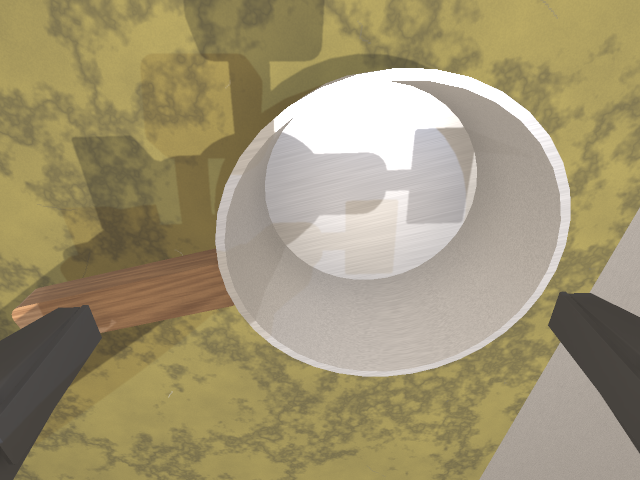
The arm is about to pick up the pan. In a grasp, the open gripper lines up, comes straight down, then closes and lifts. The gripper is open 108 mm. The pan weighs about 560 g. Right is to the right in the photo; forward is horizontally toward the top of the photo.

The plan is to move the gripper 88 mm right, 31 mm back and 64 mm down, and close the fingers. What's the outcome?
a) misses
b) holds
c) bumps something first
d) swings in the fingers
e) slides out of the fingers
d

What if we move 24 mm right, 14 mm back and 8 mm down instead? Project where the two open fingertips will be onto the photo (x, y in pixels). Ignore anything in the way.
[211, 340] and [608, 329]

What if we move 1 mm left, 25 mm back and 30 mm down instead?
[157, 319] and [478, 310]

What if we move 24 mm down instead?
[136, 265] and [508, 254]

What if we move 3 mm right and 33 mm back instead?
[142, 411] and [529, 401]

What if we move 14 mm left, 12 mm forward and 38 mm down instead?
[99, 207] and [451, 197]
